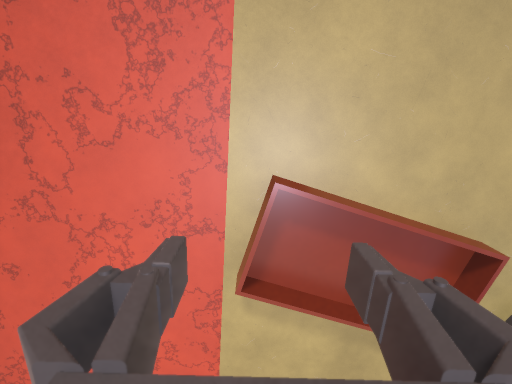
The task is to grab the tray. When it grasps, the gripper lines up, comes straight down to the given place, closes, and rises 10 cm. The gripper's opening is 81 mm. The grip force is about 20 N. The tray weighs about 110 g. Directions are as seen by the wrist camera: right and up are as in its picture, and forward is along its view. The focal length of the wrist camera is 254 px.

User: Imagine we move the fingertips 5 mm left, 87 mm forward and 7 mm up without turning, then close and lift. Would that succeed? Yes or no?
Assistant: Yes

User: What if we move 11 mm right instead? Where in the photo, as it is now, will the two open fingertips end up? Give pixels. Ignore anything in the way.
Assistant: (208, 259) and (368, 265)

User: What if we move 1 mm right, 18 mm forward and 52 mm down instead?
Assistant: (197, 343) and (338, 347)

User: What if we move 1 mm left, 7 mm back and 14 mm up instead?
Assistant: (181, 234) and (351, 240)

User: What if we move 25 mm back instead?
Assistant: (170, 276) and (370, 283)
